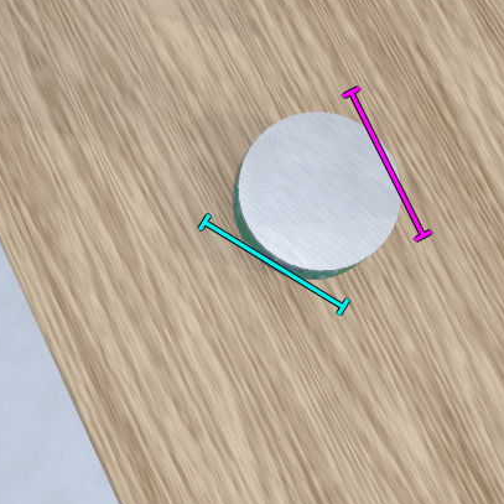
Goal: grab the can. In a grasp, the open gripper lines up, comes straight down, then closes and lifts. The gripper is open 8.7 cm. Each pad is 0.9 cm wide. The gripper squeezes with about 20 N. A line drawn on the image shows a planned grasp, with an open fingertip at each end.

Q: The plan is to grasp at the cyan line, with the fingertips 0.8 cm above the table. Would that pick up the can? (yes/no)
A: no
